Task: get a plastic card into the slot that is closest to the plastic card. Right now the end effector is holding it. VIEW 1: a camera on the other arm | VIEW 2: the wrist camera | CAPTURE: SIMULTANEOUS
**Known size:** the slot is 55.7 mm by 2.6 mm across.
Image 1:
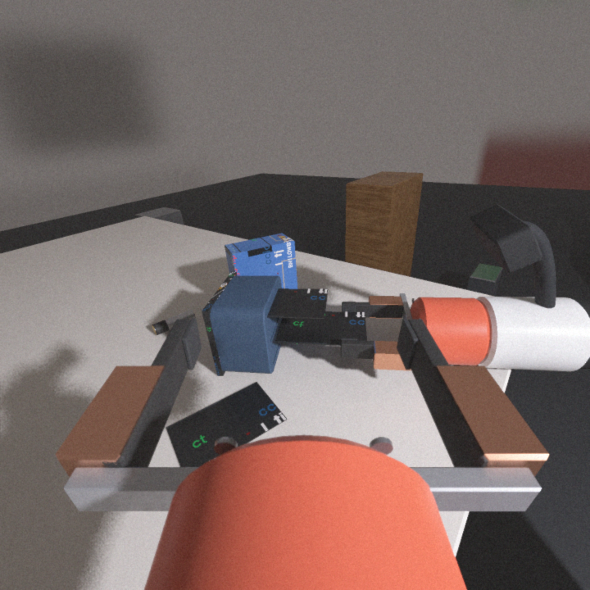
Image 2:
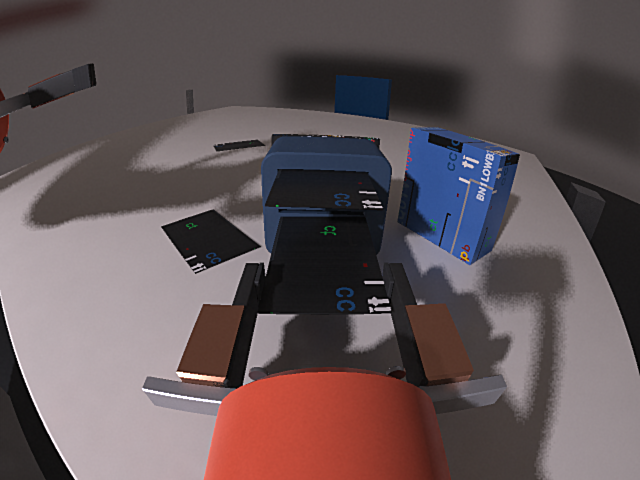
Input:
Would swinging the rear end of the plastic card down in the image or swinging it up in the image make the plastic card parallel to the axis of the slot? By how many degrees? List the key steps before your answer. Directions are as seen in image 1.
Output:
Leading end at (280, 325)
50 mm back along its center line: (329, 327)
If it were straight, that would be at (329, 327)
The difference has a component of 0.0 px up in the image
At about 1.01 px/mm, that's 0.0 / 1.01 = 0.0 mm
Its rear end leans asin(0.0 / 50) = 0° that way
=> 0°

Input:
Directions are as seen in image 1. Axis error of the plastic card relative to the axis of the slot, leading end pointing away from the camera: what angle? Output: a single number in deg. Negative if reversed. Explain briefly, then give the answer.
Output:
If it were straight, the plastic card would be seen about 78° from end-on
It's seen about 78° from end-on
Its rear end leans 78 - 78 = 0°
=> 0
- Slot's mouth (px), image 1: (276, 324)
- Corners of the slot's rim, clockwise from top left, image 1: (281, 309), (281, 311), (270, 342), (270, 340)
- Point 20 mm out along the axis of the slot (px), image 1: (295, 325)
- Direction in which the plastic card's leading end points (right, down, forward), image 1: [-0.99, -0.01, 0.16]
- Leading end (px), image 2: (322, 216)
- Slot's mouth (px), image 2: (321, 212)
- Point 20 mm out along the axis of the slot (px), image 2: (321, 226)
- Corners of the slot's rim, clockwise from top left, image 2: (278, 209), (364, 211), (364, 215), (278, 212)
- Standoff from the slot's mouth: 3.8 mm
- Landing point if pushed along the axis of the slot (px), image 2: (322, 214)
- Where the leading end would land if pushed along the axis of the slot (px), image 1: (276, 325)
